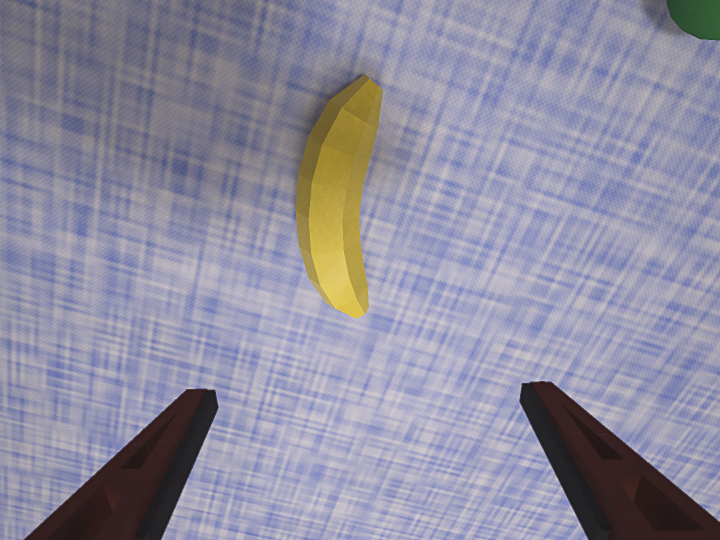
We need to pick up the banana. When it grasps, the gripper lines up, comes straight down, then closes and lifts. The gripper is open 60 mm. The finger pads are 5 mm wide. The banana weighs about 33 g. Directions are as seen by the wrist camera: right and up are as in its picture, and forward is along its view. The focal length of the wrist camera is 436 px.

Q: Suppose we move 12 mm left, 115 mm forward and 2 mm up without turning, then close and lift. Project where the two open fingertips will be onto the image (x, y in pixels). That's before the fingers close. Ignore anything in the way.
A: (272, 321) and (402, 318)

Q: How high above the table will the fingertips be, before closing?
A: 11 mm

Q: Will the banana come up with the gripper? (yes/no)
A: no

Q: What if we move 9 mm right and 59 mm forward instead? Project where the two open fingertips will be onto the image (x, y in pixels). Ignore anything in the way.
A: (301, 344) and (480, 340)

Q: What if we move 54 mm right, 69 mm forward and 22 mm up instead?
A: (431, 279) and (599, 275)
